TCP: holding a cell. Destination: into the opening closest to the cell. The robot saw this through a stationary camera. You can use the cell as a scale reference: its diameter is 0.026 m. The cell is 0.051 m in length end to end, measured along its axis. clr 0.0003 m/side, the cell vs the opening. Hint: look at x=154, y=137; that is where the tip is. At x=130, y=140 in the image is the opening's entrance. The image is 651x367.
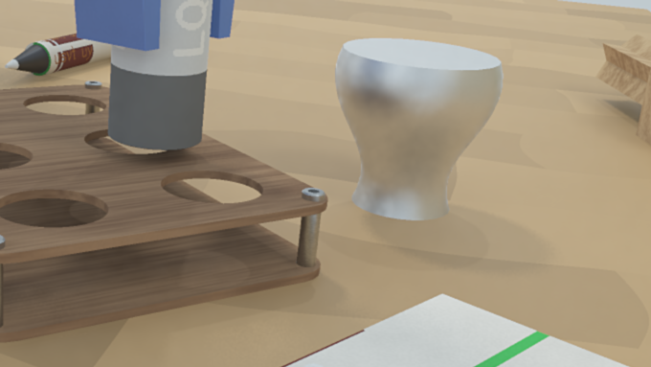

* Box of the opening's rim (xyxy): [84, 128, 175, 153]
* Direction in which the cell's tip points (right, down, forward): [-0.09, 0.92, 0.37]
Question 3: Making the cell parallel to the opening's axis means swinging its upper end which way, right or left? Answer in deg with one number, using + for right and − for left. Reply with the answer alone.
-1
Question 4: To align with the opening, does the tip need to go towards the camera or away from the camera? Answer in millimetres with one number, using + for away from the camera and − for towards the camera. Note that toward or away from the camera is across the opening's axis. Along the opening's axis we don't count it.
12.9
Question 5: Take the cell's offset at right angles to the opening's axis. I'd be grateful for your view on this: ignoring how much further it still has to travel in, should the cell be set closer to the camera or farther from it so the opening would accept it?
farther
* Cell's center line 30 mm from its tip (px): x=161, y=28
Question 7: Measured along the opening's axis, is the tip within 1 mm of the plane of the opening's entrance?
No
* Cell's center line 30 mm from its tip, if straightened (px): x=160, y=28
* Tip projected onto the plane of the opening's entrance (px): x=154, y=154
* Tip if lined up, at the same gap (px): x=130, y=123
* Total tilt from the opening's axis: 1°
